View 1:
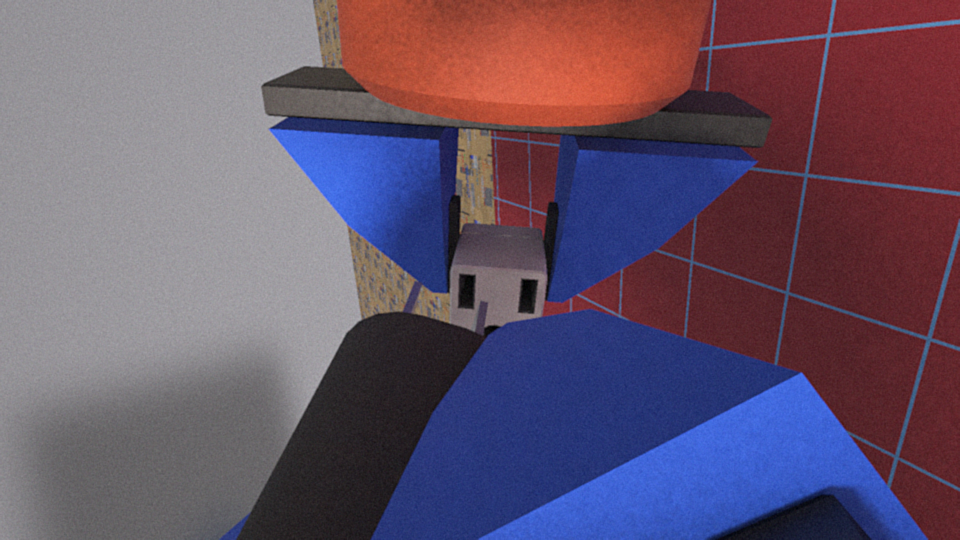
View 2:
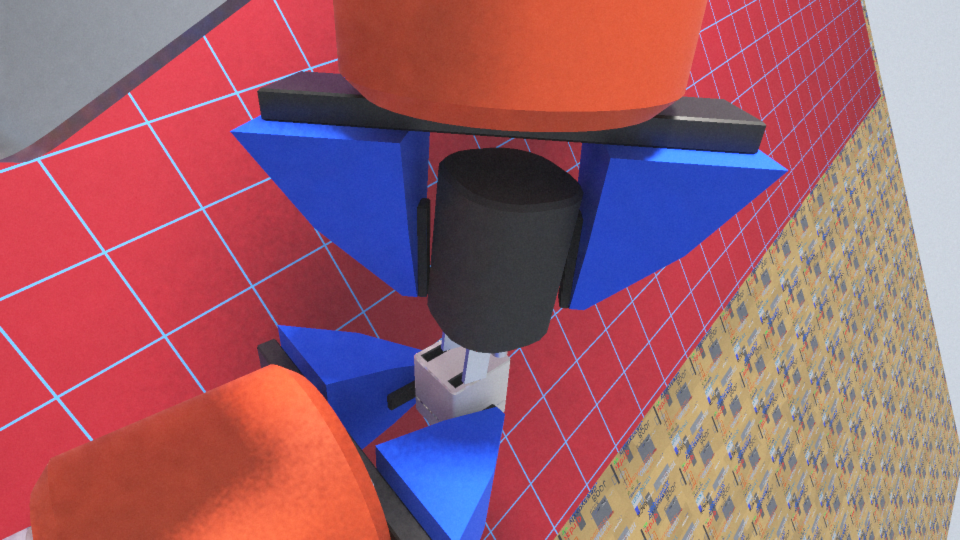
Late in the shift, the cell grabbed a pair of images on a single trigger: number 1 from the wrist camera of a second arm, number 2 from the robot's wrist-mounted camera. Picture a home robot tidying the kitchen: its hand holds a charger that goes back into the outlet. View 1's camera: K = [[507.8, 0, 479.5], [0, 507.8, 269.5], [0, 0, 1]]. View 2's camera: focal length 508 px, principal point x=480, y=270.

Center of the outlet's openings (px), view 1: x=495, y=315
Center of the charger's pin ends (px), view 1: x=441, y=323
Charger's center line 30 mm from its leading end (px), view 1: x=405, y=450
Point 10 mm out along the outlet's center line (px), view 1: x=493, y=342
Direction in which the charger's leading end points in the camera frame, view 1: [0.11, -0.52, 0.85]
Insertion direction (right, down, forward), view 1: [0.07, -0.46, 0.89]
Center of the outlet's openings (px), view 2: x=462, y=356
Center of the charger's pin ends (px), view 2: x=479, y=358
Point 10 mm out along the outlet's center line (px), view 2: x=463, y=331
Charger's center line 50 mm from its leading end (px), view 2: x=508, y=189
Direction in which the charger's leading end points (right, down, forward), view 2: [-0.12, 0.82, 0.56]
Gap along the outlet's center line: 9.2 mm
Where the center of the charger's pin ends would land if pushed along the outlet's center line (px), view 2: x=478, y=381
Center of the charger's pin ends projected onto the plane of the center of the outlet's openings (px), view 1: x=447, y=299
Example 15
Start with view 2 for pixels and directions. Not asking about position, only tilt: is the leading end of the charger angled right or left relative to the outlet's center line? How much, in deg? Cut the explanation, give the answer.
Left, 4°
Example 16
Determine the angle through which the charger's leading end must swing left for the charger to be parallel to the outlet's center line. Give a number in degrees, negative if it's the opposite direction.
-4
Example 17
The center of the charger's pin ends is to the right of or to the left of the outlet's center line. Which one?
Right
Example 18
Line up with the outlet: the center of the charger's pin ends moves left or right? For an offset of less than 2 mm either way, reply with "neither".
Left
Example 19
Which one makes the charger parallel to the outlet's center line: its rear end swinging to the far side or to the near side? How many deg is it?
Near side, 1°
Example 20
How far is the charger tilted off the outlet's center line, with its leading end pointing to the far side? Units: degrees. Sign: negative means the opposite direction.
-1
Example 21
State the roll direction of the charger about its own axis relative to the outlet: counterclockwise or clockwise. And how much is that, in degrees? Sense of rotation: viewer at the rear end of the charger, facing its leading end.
Clockwise, 13°
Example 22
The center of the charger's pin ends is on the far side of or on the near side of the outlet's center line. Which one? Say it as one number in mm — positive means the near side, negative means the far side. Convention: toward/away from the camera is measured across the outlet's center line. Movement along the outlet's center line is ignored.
9.5
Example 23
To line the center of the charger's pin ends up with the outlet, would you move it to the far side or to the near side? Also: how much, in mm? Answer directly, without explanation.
Far side, 9.5 mm
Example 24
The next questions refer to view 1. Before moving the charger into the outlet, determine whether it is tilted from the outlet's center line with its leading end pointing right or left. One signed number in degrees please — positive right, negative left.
2
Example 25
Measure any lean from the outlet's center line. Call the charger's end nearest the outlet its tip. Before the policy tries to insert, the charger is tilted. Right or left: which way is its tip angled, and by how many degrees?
Right, 2 degrees
